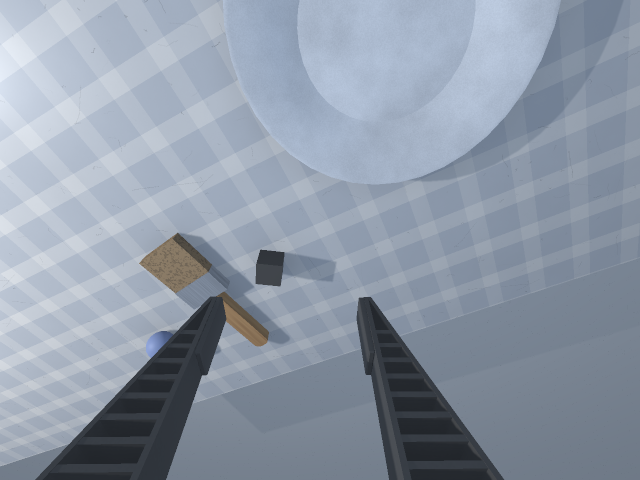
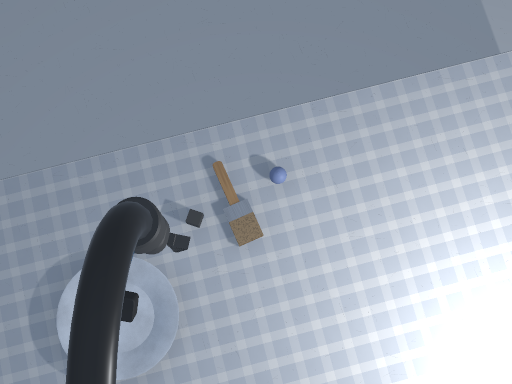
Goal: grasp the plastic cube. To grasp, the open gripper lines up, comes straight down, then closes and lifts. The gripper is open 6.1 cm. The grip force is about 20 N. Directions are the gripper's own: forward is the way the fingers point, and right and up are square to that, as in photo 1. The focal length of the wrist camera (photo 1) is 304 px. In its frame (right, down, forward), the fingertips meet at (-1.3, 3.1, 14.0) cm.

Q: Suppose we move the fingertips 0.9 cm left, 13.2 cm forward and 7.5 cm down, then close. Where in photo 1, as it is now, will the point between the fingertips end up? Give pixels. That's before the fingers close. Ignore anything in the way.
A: (293, 270)

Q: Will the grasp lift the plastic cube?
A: No.
